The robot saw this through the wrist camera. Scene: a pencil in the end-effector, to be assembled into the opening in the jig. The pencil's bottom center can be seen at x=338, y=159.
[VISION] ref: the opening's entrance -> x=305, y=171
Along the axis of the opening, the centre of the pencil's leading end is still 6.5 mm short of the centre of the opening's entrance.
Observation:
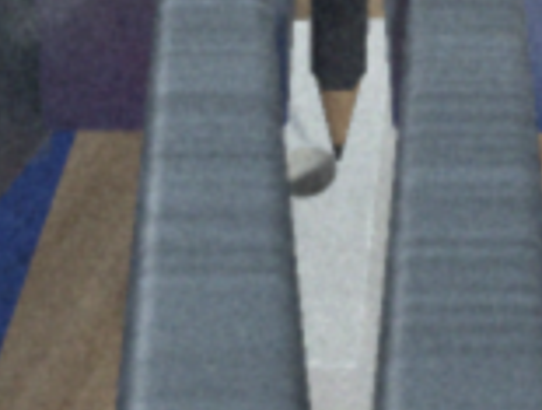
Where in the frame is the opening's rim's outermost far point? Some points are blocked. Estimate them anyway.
x=301, y=147
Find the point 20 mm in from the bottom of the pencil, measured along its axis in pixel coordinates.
x=338, y=60
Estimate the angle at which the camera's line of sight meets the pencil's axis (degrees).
37
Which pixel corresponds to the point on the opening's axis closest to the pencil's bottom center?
x=299, y=139
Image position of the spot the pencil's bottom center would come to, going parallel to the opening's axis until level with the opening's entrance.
x=343, y=191
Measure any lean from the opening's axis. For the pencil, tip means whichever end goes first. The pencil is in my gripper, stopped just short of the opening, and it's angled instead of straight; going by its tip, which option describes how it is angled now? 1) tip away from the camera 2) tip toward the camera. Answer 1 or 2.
1
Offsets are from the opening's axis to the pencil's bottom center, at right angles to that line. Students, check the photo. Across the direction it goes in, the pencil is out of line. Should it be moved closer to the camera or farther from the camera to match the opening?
Farther
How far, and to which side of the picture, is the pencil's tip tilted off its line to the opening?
6° to the left
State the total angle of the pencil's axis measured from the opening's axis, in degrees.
8
